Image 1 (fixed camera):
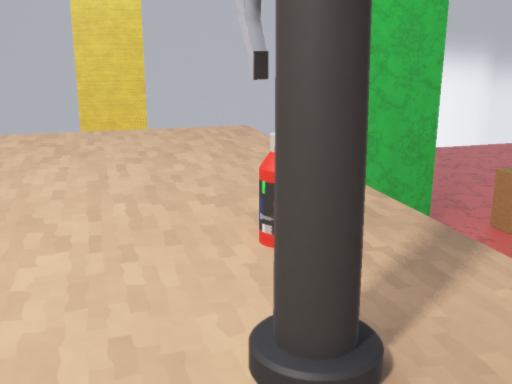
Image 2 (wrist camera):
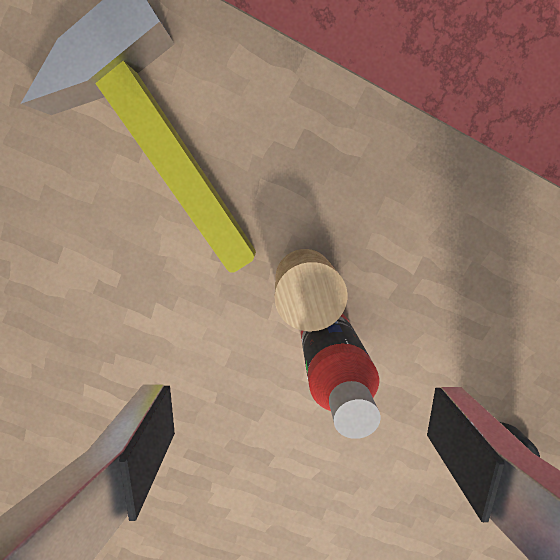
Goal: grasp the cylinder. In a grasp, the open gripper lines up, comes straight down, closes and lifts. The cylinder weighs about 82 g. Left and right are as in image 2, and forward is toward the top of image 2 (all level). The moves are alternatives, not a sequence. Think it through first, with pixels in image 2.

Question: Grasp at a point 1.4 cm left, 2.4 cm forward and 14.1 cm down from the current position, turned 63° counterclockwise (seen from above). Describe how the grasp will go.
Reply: Open fingertips: (246, 318) and (301, 213)
Their height above the table: 2.8 cm
Way in: clear.
The fingers overlap it by 3.1 cm from their tips.
They meet a corner or a slope.
That's too steep for friction to hold.
Answer: It slips out as the fingers close.

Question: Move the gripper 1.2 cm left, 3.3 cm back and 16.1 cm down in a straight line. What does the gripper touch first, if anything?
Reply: Path of the gripper's tip: (302, 410) to (276, 321)
Height above the table: 16.9 cm to 0.8 cm
After 8.2 cm, a finger hits the bottle at (357, 363).
Answer: The bottle

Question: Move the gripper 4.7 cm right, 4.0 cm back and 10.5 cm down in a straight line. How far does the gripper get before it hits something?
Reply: Path of the gripper's tip: (302, 410) to (350, 359)
Height above the table: 16.9 cm to 6.4 cm
Nothing is in the way.
Answer: All the way
